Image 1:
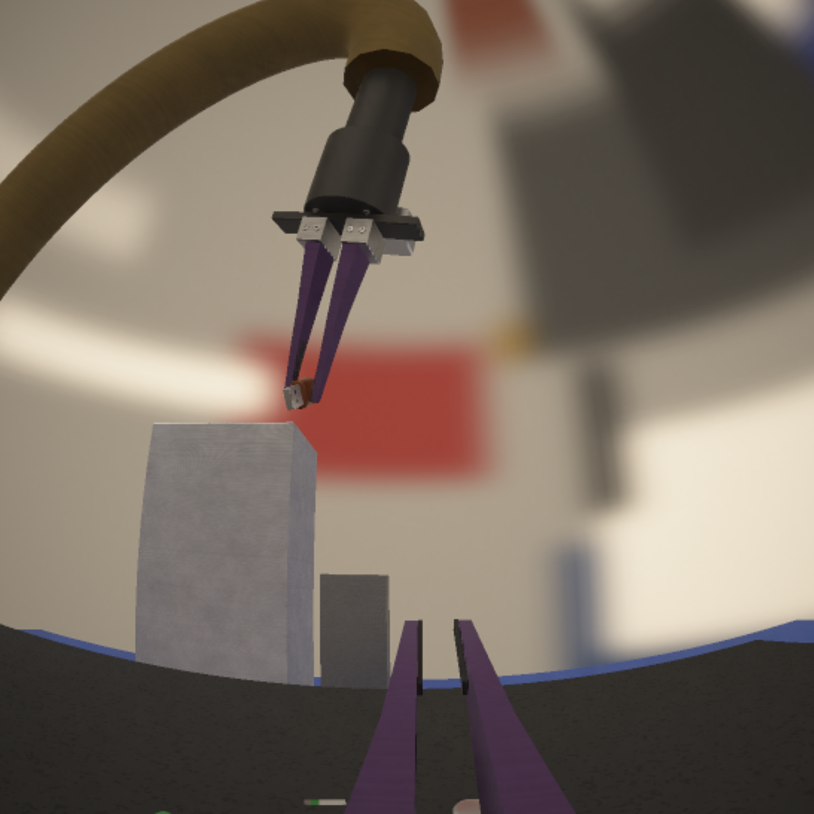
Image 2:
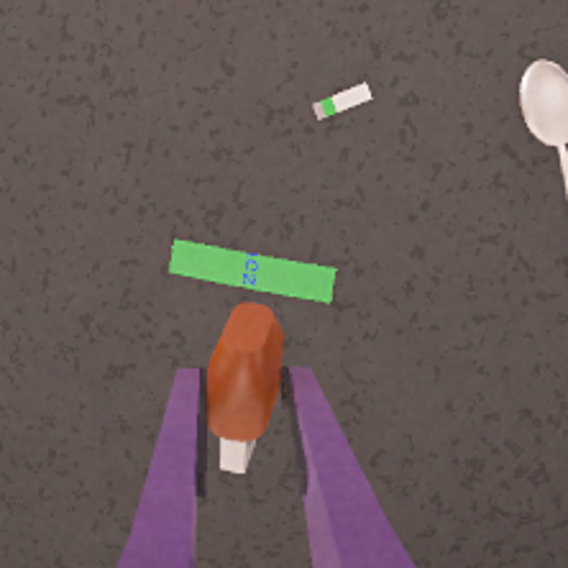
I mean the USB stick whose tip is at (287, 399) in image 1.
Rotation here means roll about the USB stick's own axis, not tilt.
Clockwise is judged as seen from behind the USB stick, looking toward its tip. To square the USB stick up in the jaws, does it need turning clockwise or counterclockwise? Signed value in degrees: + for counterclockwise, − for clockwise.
+17
